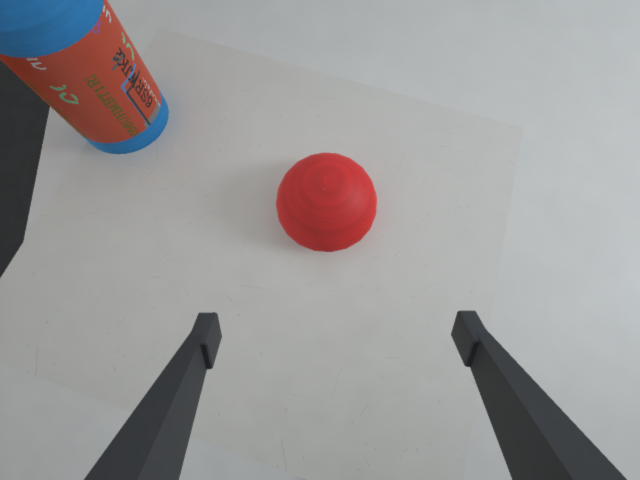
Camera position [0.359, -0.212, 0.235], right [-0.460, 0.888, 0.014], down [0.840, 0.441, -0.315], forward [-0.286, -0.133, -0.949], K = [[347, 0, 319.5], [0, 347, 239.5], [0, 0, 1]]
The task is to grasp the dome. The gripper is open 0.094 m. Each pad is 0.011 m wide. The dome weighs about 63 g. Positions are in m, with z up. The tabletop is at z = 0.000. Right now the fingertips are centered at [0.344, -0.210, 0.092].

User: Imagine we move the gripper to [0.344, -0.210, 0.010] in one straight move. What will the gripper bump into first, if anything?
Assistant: Nothing

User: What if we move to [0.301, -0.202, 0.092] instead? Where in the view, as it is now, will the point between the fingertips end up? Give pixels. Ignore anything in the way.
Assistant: [398, 241]

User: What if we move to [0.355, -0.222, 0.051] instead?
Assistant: [301, 339]

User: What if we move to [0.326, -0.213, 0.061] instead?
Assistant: [343, 294]

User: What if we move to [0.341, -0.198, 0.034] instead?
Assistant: [351, 338]
